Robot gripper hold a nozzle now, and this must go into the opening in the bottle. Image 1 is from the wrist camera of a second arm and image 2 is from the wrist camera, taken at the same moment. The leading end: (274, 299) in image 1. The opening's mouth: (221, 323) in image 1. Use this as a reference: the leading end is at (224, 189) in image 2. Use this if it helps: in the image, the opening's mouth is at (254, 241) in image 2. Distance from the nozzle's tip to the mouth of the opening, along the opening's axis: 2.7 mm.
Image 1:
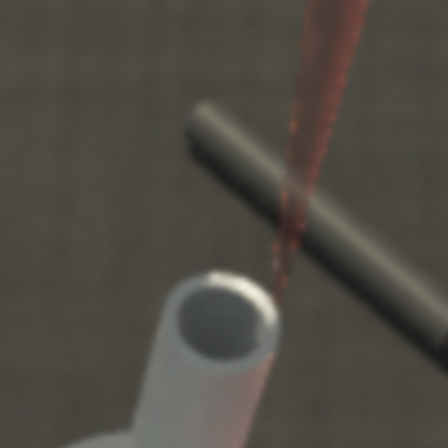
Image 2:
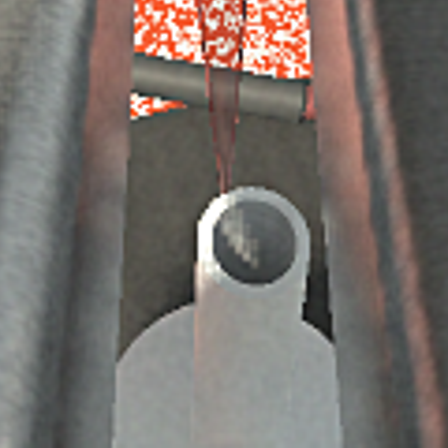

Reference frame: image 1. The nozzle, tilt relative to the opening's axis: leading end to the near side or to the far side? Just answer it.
near side
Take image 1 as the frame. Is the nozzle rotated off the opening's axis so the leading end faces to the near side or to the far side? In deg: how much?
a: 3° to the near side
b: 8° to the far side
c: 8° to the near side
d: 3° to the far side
a
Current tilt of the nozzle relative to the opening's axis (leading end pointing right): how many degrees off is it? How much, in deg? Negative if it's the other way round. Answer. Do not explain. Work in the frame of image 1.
4
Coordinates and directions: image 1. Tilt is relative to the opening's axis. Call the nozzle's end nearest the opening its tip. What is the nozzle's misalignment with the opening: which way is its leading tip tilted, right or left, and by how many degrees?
Right, 4 degrees
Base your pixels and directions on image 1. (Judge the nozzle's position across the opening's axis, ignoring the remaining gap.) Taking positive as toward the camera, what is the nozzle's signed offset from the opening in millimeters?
-2.5 mm
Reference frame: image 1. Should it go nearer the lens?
Yes
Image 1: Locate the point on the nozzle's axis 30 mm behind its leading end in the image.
(319, 85)
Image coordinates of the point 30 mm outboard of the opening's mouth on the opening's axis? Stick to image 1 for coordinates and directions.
(279, 130)
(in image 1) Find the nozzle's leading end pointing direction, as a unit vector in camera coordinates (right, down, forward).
[-0.10, 0.63, 0.77]
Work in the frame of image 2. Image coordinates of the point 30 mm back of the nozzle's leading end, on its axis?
(222, 33)
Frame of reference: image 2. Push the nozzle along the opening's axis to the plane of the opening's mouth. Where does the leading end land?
(224, 202)
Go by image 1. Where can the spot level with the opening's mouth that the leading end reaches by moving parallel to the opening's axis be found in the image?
(269, 315)
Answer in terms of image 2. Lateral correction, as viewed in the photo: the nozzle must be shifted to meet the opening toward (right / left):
Right
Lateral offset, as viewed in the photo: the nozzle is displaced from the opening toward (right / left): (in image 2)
Left
